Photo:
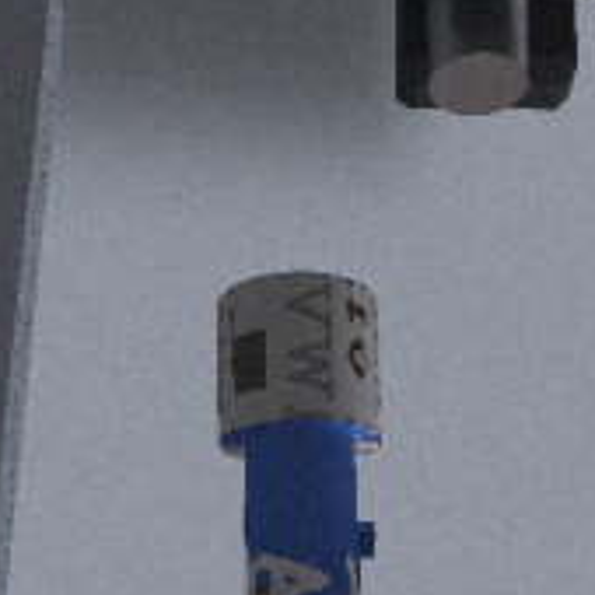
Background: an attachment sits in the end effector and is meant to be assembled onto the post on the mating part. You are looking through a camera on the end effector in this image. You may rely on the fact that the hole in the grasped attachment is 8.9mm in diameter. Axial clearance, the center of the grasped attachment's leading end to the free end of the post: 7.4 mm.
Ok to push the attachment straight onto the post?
Not yet. Swing the attachment's rear end 5° to the near side, pivoting on its leading end. Shift the attachment 16.4 mm right and 23.6 mm to the near side. Then push it straight on.
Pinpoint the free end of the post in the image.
(478, 85)
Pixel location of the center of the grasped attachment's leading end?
(297, 303)
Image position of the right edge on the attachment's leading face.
(377, 300)
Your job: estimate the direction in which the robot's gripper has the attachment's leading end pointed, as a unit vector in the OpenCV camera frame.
[-0.02, -0.99, 0.15]
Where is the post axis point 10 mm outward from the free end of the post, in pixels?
(480, 192)
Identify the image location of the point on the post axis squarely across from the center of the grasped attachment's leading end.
(479, 164)
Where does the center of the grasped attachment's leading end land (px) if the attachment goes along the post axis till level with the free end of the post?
(298, 237)
